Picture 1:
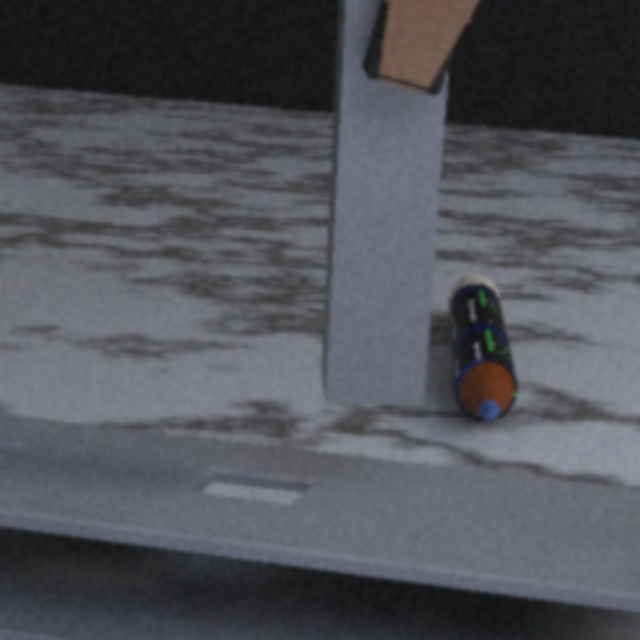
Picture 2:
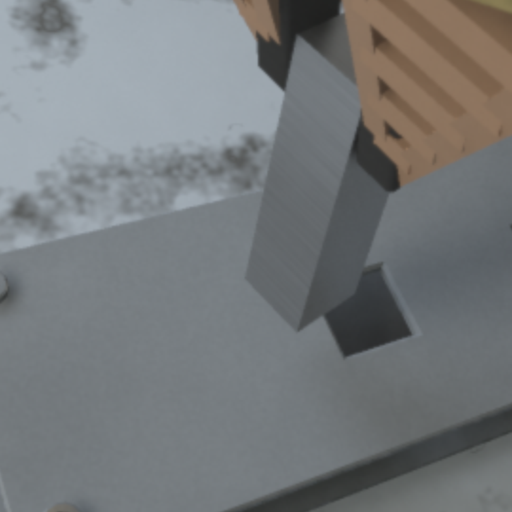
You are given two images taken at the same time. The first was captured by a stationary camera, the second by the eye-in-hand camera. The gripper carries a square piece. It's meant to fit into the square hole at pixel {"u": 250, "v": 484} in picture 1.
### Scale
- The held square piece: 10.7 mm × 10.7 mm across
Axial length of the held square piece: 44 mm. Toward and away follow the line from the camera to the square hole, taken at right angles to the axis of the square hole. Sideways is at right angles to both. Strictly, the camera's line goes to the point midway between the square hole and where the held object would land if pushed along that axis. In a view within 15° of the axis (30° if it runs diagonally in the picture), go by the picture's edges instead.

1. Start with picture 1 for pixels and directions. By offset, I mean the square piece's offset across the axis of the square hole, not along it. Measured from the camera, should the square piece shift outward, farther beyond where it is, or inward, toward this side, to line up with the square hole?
Outward
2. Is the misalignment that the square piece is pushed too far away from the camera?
No
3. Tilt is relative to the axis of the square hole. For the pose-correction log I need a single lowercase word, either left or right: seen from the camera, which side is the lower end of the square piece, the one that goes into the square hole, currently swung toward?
right
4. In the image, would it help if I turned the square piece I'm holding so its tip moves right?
No
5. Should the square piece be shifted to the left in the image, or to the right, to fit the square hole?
It should be shifted to the left.
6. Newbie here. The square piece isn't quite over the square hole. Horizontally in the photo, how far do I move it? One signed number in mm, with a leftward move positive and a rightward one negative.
+12.9 mm
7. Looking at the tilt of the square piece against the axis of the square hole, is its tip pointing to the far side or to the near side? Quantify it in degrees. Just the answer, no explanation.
6° to the far side
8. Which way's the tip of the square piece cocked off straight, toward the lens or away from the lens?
Away
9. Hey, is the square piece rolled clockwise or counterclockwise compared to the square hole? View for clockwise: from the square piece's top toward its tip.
Counterclockwise
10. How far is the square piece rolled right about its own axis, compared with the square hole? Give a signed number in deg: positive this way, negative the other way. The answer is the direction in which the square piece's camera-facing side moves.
+17
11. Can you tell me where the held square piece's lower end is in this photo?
[371, 389]
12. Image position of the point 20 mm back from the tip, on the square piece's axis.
[382, 209]
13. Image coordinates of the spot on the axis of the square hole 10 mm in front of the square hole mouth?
[256, 399]
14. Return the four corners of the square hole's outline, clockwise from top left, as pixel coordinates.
[184, 489], [215, 467], [314, 479], [287, 502]
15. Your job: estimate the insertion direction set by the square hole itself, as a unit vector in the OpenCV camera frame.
[-0.04, 0.93, 0.36]
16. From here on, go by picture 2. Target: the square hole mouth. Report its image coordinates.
[364, 309]
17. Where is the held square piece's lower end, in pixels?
[300, 286]
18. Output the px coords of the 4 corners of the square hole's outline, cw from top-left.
[312, 285], [382, 265], [417, 332], [346, 355]
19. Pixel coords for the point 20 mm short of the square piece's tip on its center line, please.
[326, 190]
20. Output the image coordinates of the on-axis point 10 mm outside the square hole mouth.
[382, 275]
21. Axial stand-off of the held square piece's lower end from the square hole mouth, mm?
12.6 mm
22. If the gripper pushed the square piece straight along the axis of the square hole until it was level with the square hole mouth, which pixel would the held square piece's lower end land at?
[282, 329]
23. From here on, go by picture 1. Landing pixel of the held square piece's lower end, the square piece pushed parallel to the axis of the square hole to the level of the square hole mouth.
[361, 499]
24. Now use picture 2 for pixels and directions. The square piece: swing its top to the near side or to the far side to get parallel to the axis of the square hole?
Near side
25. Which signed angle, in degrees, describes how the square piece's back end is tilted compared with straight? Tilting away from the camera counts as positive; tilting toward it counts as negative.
+4°
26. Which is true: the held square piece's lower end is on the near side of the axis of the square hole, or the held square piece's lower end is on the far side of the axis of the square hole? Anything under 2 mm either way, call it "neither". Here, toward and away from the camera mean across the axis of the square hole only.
Near side
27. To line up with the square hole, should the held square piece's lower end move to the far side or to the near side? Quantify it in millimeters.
9.2 mm to the far side
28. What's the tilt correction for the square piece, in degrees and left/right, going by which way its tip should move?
4° left
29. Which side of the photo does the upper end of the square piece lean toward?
The left.
